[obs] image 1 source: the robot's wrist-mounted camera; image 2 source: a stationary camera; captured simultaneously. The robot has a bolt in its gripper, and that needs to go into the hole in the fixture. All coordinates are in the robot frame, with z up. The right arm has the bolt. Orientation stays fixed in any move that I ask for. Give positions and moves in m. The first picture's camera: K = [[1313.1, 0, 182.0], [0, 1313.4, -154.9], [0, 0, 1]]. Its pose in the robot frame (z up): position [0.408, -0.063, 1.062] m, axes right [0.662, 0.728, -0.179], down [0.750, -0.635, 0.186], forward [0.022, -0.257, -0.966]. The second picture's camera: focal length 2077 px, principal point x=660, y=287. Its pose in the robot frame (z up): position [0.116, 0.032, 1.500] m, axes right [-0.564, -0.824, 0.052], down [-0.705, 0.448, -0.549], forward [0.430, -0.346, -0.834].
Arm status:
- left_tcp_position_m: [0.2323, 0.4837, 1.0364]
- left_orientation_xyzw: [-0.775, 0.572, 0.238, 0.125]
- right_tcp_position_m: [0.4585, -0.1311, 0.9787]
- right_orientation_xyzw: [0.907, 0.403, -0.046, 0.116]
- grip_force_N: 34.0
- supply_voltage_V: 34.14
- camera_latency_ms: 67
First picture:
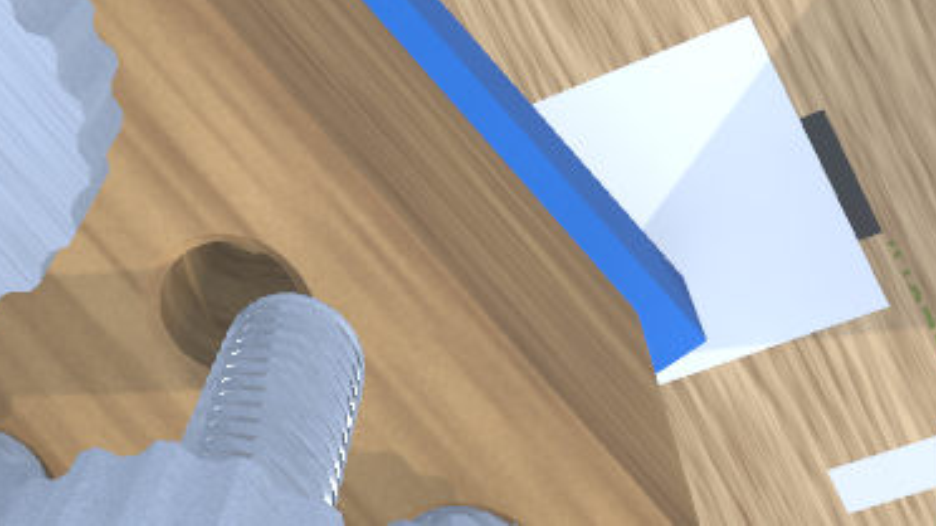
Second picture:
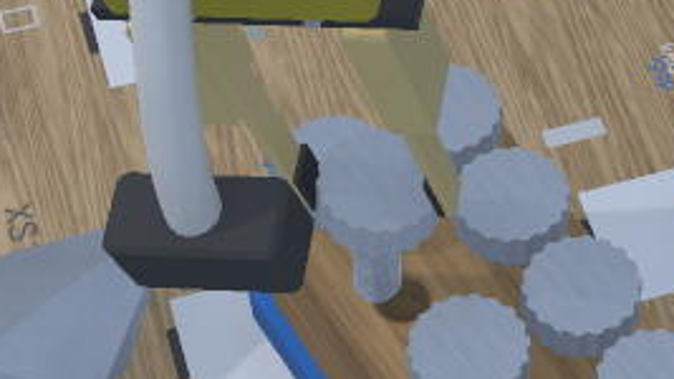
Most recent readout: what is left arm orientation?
[-0.775, 0.572, 0.238, 0.125]

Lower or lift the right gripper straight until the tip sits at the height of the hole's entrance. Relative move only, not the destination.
[0.0000, 0.0000, -0.0066]

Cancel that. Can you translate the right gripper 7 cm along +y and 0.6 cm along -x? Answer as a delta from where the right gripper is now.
[-0.0060, 0.0700, 0.0000]
